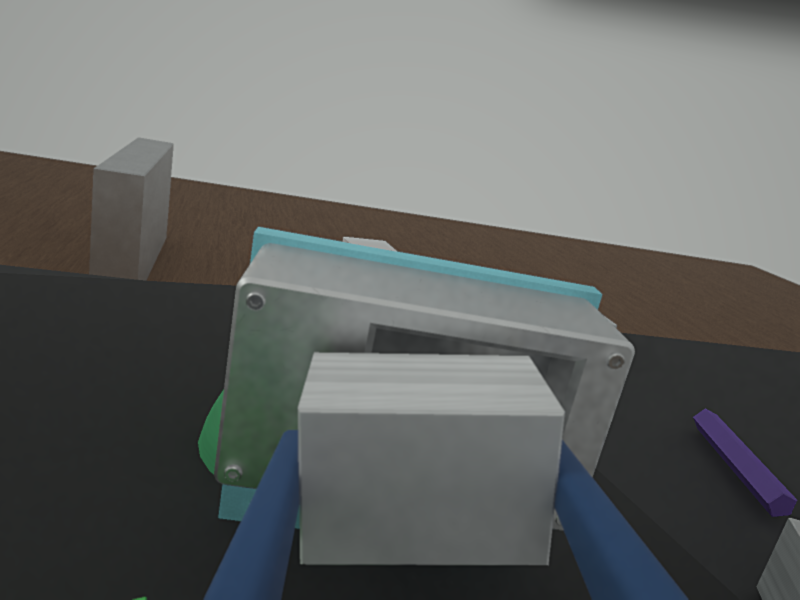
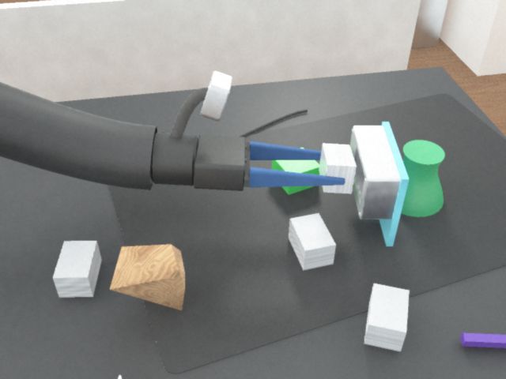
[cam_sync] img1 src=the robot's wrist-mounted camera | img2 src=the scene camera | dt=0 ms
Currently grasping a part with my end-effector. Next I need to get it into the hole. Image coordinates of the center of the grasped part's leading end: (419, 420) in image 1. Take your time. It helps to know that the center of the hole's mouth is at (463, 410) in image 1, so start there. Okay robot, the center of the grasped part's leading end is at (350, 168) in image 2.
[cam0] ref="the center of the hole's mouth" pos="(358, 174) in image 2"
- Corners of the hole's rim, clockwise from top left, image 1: (376, 330), (578, 364), (541, 481), (351, 454)
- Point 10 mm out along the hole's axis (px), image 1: (468, 429)
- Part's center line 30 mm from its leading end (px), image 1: (427, 482)
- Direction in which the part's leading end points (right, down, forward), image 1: [-0.03, -0.27, 0.96]
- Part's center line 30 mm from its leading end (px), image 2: (325, 167)
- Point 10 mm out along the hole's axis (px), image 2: (349, 174)
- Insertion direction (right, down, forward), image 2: [1.00, -0.01, 0.02]
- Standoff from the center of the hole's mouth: 6.9 mm
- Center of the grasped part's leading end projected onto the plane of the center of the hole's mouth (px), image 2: (356, 168)
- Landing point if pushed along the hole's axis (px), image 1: (417, 407)
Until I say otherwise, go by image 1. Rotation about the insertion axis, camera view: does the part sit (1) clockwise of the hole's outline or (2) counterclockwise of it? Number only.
2
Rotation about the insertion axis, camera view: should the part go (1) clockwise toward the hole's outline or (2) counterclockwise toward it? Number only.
1
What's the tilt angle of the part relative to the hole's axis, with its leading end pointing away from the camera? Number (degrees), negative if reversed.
3.6
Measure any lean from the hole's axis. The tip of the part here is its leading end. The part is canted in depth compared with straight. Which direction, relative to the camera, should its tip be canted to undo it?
Toward the camera
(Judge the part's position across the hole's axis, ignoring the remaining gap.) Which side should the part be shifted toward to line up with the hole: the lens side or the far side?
the far side
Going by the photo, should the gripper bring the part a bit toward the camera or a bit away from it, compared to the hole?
A bit away from the camera, 3.8 mm.
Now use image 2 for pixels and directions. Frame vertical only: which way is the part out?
Toward the top
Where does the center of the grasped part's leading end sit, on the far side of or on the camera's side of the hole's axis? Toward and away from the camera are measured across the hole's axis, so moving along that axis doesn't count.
Far side
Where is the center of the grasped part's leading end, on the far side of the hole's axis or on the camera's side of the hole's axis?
Far side
